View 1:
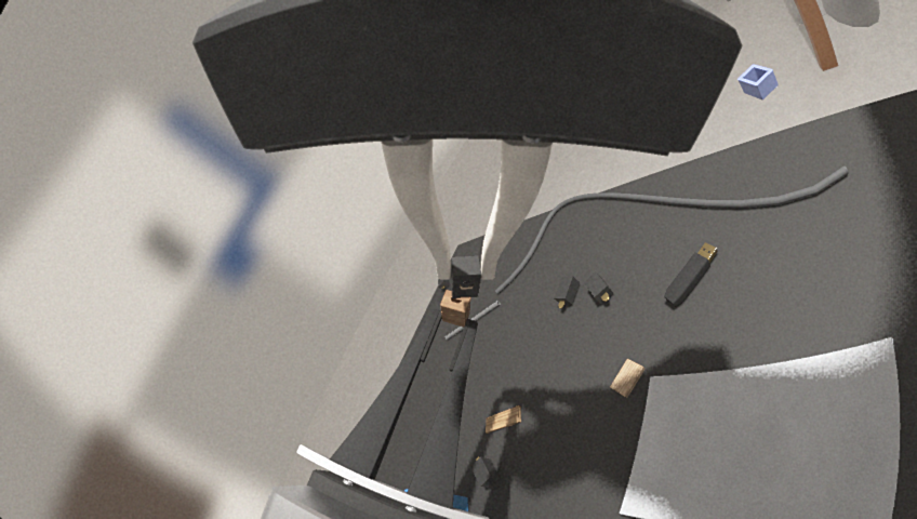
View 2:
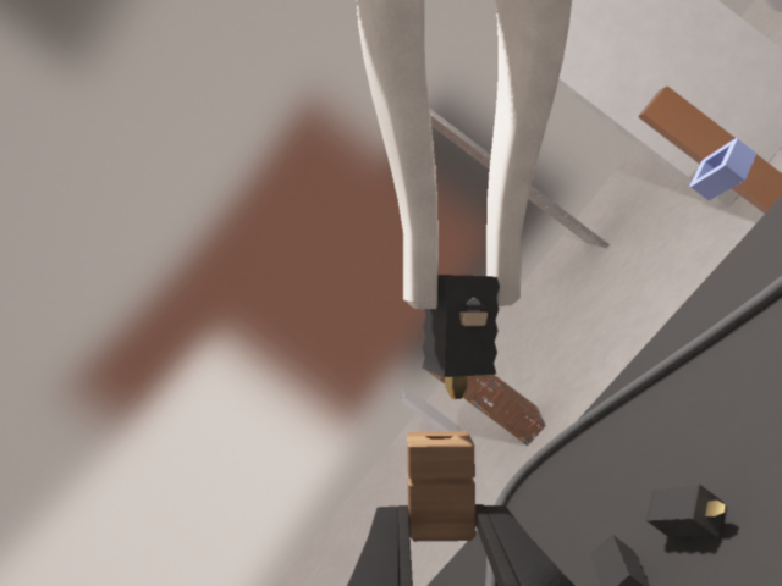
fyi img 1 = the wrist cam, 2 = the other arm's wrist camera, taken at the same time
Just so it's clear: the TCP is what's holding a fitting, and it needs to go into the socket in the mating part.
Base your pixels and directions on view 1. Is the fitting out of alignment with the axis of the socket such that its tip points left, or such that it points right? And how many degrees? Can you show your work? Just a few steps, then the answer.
Tip at x=463, y=294
30 mm back along its center line: x=466, y=266
If it were straight, that would be at x=464, y=264
The difference has a component of 1.8 px right
At about 1.98 px/mm, that's 1.8 / 1.98 = 0.9 mm
Its back end leans asin(0.9 / 30) = 2° that way, so its tip points left
Answer: left, 2°

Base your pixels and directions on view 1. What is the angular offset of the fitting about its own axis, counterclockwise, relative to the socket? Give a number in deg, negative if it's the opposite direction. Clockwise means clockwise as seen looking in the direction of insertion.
23

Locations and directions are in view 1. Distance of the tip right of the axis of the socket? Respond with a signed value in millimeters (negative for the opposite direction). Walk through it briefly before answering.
Tip at x=463, y=294, socket at x=455, y=300
Gap along the axis ≈ 9.6 mm
Pushed straight in, it lands at x=463, y=302
Its miss has a component of 7.7 px right
Scale that way ≈ 1.64 px/mm
Offset = 7.7 / 1.64 = 4.7 mm
Answer: 4.7

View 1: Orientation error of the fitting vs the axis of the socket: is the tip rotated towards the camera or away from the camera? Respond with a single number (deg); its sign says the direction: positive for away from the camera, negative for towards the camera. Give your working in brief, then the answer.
Tip at x=463, y=294
30 mm back along its center line: x=466, y=266
If it were straight, that would be at x=464, y=264
The difference has a component of 2.3 px towards the camera
At about 1.62 px/mm, that's 2.3 / 1.62 = 1.4 mm
Its back end leans asin(1.4 / 30) = 3° that way, so its tip points away from the camera
Answer: 3

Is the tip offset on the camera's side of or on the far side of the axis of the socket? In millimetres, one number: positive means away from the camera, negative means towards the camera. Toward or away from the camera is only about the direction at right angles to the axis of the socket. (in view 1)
-1.0
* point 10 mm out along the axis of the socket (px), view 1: x=455, y=292
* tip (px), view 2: x=457, y=398
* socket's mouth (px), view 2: x=439, y=437
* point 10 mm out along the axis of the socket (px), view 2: x=438, y=397
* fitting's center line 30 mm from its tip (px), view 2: x=461, y=280
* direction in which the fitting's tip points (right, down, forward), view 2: [-0.03, 1.00, 0.04]
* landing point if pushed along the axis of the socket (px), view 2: x=458, y=436

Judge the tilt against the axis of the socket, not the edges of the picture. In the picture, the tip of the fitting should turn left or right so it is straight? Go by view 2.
right

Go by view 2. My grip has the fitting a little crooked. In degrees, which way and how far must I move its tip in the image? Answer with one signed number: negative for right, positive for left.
-3°
